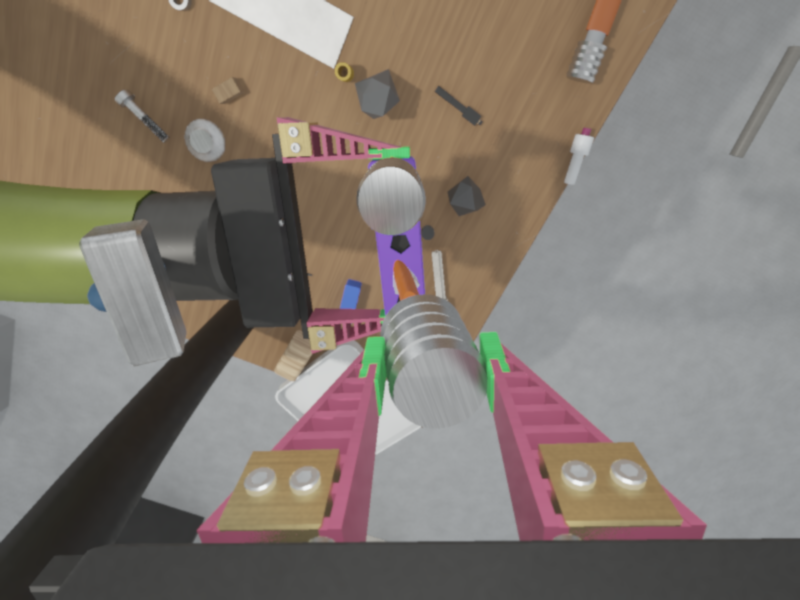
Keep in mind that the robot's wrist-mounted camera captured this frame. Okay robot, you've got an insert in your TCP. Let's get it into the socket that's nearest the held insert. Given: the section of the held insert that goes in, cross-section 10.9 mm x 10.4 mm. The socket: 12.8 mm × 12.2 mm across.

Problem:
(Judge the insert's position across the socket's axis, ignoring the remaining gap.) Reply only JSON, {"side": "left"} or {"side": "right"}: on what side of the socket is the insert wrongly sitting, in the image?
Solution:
{"side": "right"}
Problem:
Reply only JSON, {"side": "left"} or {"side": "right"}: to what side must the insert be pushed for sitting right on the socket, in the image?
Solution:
{"side": "left"}
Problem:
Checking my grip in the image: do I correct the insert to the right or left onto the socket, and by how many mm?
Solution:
Left, 1.7 mm
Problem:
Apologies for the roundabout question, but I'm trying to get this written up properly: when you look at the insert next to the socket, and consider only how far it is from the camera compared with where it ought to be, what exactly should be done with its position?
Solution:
Move it farther from the camera
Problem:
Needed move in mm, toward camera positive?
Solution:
-3.9 mm
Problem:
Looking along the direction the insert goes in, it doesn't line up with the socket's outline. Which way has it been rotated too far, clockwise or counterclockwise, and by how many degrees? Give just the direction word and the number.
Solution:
counterclockwise 14
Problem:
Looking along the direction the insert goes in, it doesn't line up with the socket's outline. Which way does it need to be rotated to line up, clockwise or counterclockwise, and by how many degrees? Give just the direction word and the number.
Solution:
clockwise 14
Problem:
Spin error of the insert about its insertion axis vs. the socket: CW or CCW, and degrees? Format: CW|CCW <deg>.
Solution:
CCW 14
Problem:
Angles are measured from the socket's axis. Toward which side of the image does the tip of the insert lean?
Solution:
Left
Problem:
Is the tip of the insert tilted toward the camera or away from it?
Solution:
toward
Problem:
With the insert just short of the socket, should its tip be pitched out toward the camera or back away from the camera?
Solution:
Back away from the camera
